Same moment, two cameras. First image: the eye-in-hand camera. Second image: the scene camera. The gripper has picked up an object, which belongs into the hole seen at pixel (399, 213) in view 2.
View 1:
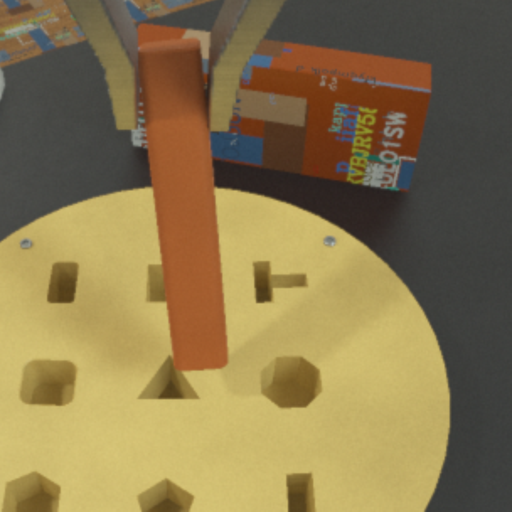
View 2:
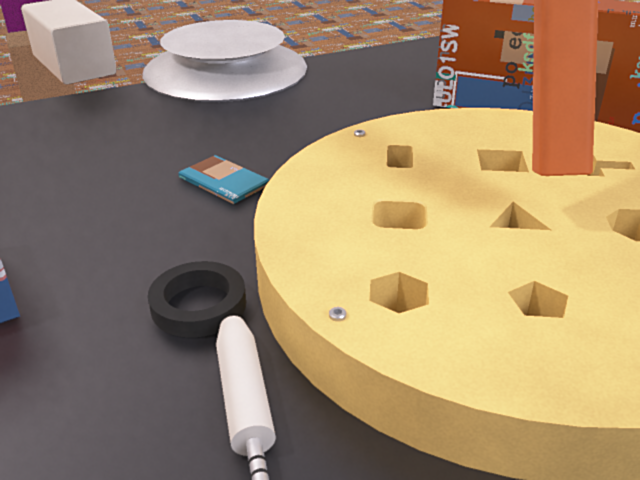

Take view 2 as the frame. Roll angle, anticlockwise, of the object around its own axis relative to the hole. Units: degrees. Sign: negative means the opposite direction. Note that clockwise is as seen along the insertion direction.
0

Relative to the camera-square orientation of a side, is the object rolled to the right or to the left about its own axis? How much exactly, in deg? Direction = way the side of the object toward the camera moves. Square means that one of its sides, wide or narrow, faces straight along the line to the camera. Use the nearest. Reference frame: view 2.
Right, 13 degrees

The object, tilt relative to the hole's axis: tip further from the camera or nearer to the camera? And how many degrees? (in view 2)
Nearer, 22 degrees

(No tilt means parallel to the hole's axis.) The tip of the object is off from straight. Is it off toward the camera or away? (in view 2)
toward

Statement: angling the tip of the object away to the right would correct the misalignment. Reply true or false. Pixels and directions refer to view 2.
false

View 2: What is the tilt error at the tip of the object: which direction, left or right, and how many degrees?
Right, 8°
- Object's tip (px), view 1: [201, 356]
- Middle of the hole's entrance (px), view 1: [48, 381]
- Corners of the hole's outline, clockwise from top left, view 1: [25, 358], [77, 360], [72, 405], [18, 402]
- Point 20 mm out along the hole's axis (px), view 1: [36, 343]
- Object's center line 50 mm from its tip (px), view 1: [183, 184]
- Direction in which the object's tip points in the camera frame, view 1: [0.11, 0.96, 0.25]
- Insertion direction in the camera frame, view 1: [0.05, 0.79, 0.60]
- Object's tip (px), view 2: [561, 173]
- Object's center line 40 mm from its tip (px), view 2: [564, 24]
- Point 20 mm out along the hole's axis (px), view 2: [403, 154]
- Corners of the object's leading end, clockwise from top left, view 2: [532, 171], [579, 169], [592, 174], [542, 176]
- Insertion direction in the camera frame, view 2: [0.01, 0.83, 0.56]
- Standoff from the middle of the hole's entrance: 16.7 mm
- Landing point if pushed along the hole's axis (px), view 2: [550, 222]
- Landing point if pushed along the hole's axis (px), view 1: [201, 387]
